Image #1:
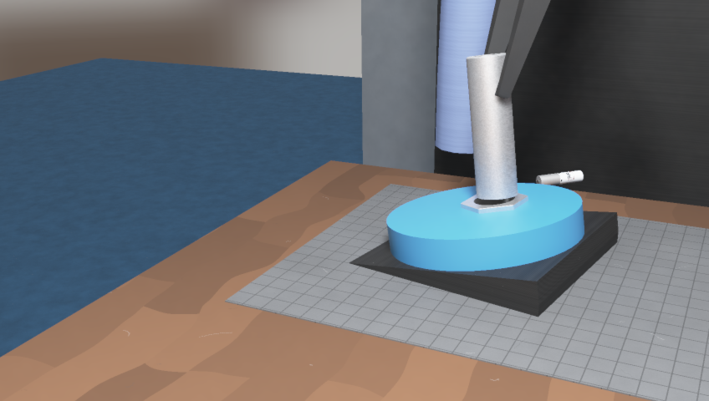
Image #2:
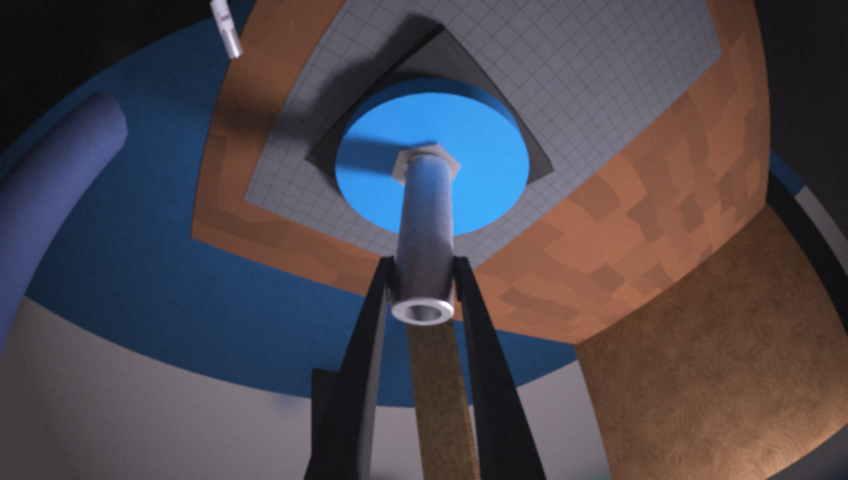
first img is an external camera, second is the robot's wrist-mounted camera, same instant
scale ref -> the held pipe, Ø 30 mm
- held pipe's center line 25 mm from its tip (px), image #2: (427, 198)
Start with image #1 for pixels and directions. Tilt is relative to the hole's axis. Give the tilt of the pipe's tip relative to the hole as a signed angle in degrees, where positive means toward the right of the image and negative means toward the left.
-2°
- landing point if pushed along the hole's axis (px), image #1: (497, 199)
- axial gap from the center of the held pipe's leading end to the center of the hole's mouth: 3.2 mm
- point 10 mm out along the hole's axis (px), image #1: (492, 186)
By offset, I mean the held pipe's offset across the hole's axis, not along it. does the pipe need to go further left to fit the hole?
yes
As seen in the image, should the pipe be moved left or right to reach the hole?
Left
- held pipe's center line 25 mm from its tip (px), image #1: (494, 161)
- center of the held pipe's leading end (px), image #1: (497, 195)
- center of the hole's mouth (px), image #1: (494, 199)
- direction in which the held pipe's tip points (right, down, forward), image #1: [0.11, 0.97, 0.20]
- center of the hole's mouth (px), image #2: (425, 171)
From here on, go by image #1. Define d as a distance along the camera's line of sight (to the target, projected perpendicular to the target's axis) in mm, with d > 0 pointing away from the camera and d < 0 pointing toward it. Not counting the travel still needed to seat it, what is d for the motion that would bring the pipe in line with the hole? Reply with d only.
1.4
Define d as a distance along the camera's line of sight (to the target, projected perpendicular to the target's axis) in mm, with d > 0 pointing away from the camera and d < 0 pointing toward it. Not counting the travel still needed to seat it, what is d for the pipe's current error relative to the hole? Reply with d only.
-1.4
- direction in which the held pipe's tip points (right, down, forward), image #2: [0.04, -0.79, 0.62]
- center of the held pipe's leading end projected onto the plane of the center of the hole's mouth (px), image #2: (428, 169)
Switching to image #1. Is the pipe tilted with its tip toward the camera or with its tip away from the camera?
It's tilted 3° with its tip toward the camera.
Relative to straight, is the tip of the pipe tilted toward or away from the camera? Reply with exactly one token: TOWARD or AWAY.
TOWARD
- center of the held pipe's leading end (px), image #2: (428, 172)
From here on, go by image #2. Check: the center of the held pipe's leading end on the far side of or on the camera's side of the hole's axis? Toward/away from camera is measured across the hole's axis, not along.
camera's side
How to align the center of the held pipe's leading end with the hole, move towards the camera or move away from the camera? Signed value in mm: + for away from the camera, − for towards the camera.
2.0
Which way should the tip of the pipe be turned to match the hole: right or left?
Left
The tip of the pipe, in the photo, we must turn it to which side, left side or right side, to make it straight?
left
